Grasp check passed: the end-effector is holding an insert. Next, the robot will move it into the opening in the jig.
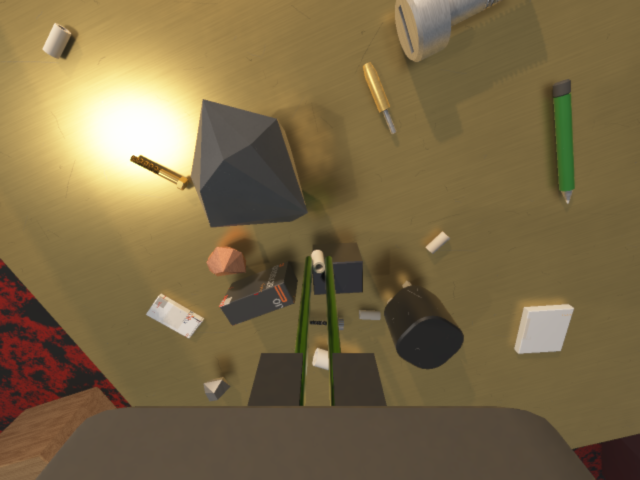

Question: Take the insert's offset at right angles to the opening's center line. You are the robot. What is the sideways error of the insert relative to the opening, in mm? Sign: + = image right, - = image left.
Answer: -7.1 mm
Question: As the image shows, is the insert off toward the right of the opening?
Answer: No
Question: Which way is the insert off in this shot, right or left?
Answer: It's off to the left.
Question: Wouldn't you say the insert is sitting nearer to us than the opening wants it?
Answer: Yes
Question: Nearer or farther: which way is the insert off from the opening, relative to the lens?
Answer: Nearer
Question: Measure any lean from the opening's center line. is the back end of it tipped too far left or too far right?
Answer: right
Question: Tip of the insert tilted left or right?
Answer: Left
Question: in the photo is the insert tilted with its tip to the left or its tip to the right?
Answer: left
